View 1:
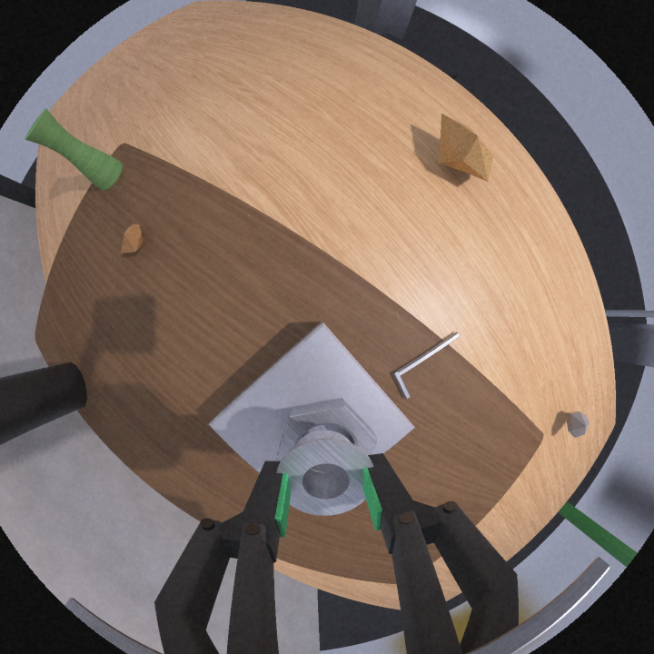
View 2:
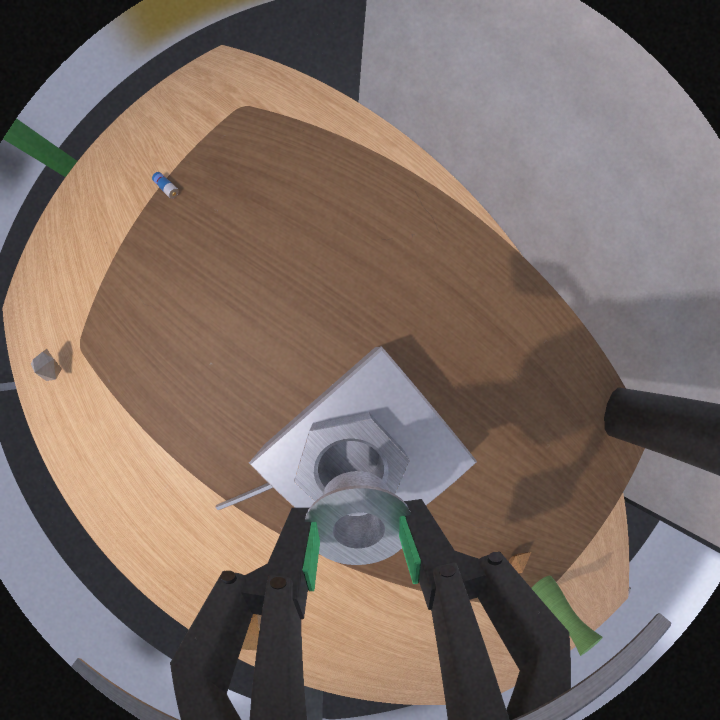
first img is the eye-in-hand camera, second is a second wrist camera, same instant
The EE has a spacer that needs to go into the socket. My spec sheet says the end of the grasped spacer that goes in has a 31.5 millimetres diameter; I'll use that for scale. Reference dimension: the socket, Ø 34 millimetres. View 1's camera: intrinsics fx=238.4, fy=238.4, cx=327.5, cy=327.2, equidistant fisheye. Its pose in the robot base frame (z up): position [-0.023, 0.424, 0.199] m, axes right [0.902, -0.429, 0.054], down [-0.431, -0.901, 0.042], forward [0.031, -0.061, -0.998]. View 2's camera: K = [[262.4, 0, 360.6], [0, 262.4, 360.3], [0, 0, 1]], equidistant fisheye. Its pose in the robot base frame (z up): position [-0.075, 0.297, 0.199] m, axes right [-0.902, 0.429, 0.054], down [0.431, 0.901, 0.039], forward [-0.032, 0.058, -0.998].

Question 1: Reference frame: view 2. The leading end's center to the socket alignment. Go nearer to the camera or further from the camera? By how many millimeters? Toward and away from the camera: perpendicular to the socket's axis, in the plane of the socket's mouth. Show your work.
View 2: leading end at (356, 499), socket at (351, 473)
View 1: leading end at (324, 457), socket at (326, 451)
Let g be the gap along the axis, d the offset away from view 2's camera, and s the offset to the right in view 2
s ≈ 1.8 mm
In view 2 it looks 12.9 mm out along the axis: 0.45 g + 0.89 d - 0.01 s = 12.9
In view 1 it looks 2.8 mm out along the axis: 0.53 g - 0.85 d - 0.03 s = 2.8
Solving: g = 15.8 mm, d = 6.5 mm
Answer: nearer, 6.5 mm
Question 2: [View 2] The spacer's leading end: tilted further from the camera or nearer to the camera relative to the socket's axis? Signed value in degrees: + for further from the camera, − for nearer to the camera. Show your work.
If it were straight, the spacer would be seen about 33° from end-on
It's seen about 36° from end-on
Its tail end leans 36 - 33 = 3° further from the camera, so its leading end points nearer to the camera
Answer: -3
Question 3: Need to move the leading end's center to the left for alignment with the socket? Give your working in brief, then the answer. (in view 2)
Leading end at (356, 499), socket at (351, 473)
Gap along the axis ≈ 15.7 mm
Pushed straight in, it lands at (355, 483)
Its miss has a component of 3.6 px to the right
Scale that way ≈ 1.97 px/mm
Offset = 3.6 / 1.97 = 1.8 mm
Answer: yes
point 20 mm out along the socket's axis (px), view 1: (328, 471)
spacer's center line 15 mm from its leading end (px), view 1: (325, 472)
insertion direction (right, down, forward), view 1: [-0.05, -0.04, 1.00]
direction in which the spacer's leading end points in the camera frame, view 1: [-0.05, 0.01, 1.00]
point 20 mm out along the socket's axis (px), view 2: (352, 493)
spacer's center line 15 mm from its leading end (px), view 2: (358, 519)
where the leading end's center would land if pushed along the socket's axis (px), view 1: (323, 442)
